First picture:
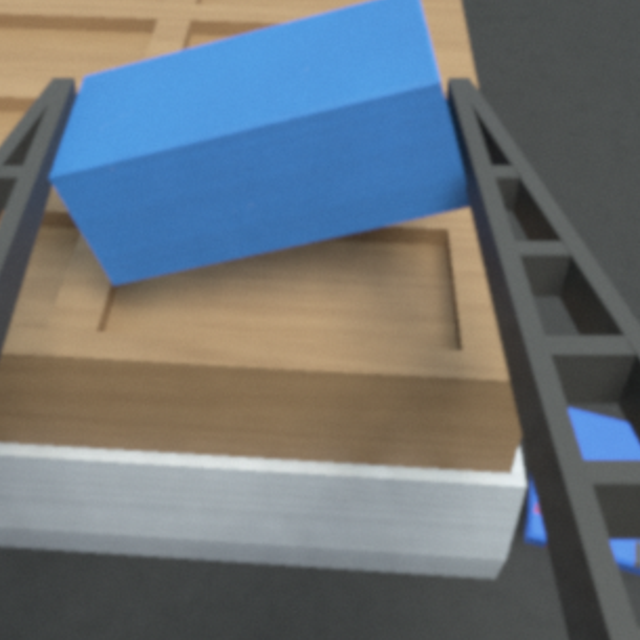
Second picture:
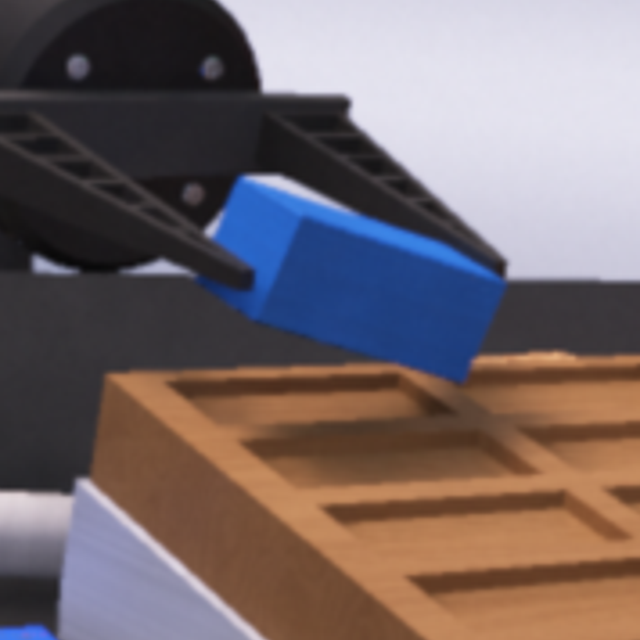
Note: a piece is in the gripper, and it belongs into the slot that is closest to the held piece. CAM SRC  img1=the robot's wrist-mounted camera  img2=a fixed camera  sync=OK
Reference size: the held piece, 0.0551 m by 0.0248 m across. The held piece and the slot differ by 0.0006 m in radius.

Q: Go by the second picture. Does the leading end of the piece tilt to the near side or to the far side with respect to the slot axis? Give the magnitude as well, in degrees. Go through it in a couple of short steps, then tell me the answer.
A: If it were straight, the piece would be seen about 72° from end-on
It's seen about 82° from end-on
Its rear end leans 82 - 72 = 10° to the far side, so its leading end points to the near side
Answer: 10 degrees to the near side
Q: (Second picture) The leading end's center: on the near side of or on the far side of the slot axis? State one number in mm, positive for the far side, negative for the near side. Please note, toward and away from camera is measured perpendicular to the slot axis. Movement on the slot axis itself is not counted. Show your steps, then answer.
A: The second picture: leading end at [329, 334], slot at [312, 398]
The first picture: leading end at [287, 194], slot at [283, 277]
Let g be the gap along the axis, d the offset away from the second picture's camera, and s the offset to the right in the second picture
s ≈ 1.4 mm
In the second picture it looks 13.3 mm out along the axis: 0.95 g + 0.32 d = 13.3
In the first picture it looks 12.9 mm out along the axis: 0.68 g - 0.61 d + 0.42 s = 12.9
Solving: g = 15.1 mm, d = -3.3 mm
Answer: -3.3
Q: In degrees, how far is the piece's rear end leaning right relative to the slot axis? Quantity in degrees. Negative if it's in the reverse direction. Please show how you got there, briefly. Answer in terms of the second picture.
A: Leading end at [329, 334]
20 mm back along its center line: [368, 245]
If it were straight, that would be at [344, 241]
The difference has a component of 24.4 px right
At about 4.93 px/mm, that's 24.4 / 4.93 = 4.9 mm
Its rear end leans asin(4.9 / 20) = 14° that way, so its leading end points left
Answer: 14
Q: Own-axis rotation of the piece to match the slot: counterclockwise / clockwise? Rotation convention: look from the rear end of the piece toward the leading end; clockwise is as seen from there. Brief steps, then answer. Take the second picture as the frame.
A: Across its leading end, its midline runs from [226, 303] to [428, 364]
Matched to the slot, that would run from [221, 300] to [432, 367]
So it's rolled about 4° counterclockwise
Answer: Clockwise
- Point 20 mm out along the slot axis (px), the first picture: [283, 186]
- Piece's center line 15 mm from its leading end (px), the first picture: [258, 121]
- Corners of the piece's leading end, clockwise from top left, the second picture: [196, 283], [398, 345], [458, 384], [255, 323]
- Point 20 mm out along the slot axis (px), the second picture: [327, 306]
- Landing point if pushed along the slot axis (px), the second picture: [318, 404]
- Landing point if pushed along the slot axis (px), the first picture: [287, 261]
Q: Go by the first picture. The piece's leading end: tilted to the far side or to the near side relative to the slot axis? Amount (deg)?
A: 1 degree to the near side
